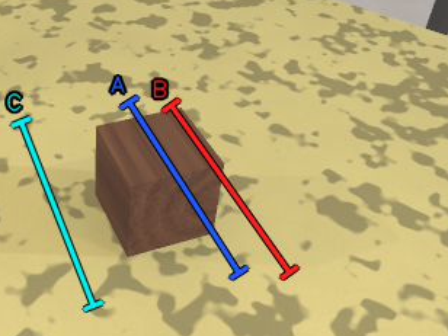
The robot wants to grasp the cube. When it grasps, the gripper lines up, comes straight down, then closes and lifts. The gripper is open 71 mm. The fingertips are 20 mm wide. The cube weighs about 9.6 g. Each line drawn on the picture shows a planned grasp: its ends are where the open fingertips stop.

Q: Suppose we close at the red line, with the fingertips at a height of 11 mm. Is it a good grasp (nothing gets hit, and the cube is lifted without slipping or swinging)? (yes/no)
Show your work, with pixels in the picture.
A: Open fingertips: [171, 105] and [289, 272]
Way in: clear.
The fingers overlap it by 14 mm from their tips.
Width at the pads: 25 mm
Once gripped, the pads press on it head-on.
Weight: about 9.6 g
Center of mass: [155, 180], 12 mm horizontally from the middle of where it's gripped
The pads can hold that.
Answer: yes
